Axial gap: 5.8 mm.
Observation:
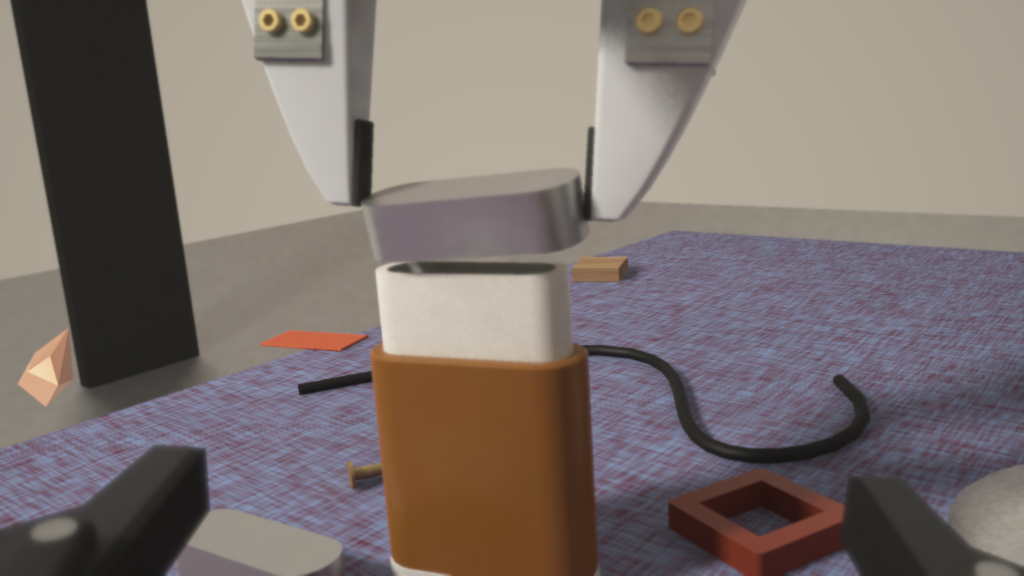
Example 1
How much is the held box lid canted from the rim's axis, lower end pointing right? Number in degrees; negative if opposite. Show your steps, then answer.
Lower end at (478, 244)
10 mm back along its center line: (470, 202)
If it were straight, that would be at (475, 201)
The difference has a component of 5.7 px left
At about 4.44 px/mm, that's 5.7 / 4.44 = 1.3 mm
Its upper end leans asin(1.3 / 10) = 7° that way, so its lower end points right
Answer: 7
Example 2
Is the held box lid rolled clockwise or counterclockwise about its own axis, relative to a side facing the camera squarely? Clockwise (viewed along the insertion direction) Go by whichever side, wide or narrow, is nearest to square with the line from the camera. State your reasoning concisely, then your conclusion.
Across its lower end, its midline runs from (381, 251) to (586, 237)
Square to the camera, that would run from (367, 268) to (589, 221)
So it's rolled about 27° clockwise
Answer: Clockwise
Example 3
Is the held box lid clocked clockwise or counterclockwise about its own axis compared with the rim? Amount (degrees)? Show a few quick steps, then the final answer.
Across its lower end, its midline runs from (381, 251) to (586, 237)
Matched to the rim, that would run from (380, 251) to (587, 237)
So it's rolled about 1° clockwise
Answer: Clockwise, 1 degree
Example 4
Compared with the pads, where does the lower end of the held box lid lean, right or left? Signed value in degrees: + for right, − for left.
9
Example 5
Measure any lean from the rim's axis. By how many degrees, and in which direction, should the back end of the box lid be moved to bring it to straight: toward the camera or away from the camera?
6°, away from the camera
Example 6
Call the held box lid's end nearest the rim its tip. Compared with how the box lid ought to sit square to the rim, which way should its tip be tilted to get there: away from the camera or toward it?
Toward it
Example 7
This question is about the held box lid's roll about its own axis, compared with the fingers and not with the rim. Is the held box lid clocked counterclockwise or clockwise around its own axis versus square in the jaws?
Clockwise
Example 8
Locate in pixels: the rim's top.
(469, 267)
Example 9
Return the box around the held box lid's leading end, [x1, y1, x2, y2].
[375, 226, 589, 263]
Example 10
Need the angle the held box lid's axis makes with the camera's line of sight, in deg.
74 degrees
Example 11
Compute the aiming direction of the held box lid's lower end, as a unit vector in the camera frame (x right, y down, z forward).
[0.19, 0.92, 0.33]
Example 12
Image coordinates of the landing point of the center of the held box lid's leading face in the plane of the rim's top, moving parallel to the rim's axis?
(480, 269)
